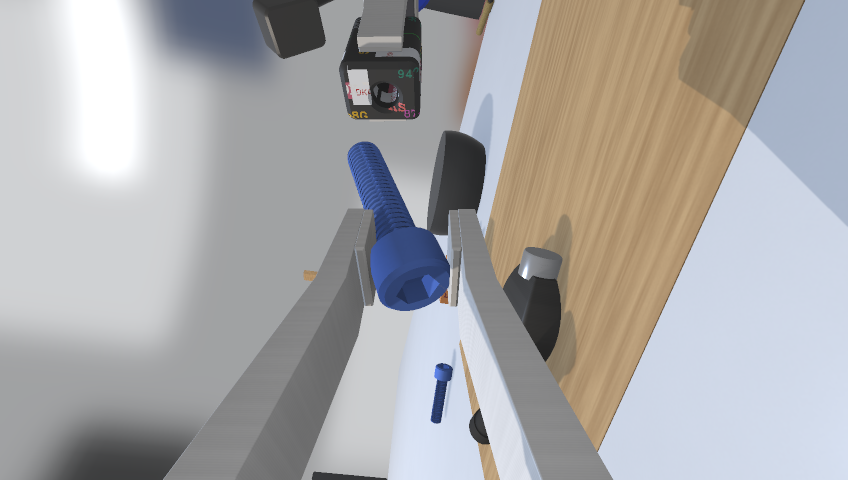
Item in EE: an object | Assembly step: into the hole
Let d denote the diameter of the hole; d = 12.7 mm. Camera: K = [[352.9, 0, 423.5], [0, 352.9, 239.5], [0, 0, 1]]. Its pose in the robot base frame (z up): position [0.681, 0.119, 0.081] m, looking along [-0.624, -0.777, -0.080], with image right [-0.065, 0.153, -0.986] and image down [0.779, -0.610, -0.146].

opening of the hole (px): [385, 97]
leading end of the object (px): [363, 156]
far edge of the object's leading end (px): [362, 170]
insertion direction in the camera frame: [0.02, -0.78, 0.62]
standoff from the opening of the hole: 55.3 mm
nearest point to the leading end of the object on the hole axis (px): [373, 177]
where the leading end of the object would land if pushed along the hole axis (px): [378, 77]
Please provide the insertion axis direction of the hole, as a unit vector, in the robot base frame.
[-1.00, 0.00, 0.05]
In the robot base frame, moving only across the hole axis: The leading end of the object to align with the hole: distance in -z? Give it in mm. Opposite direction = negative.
3.7
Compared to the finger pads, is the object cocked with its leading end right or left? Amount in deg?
left, 20 degrees
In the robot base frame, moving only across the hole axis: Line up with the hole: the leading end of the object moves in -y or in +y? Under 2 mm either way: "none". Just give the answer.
-y
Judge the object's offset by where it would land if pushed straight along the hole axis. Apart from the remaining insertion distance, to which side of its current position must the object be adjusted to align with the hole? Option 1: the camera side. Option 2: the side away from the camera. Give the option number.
2
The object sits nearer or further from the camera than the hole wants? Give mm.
Nearer, 9.1 mm.
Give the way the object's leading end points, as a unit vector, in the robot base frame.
[-0.92, -0.15, 0.37]
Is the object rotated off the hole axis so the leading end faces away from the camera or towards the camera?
away
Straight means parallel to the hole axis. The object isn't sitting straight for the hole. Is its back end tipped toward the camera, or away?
Toward
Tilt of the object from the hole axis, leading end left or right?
left
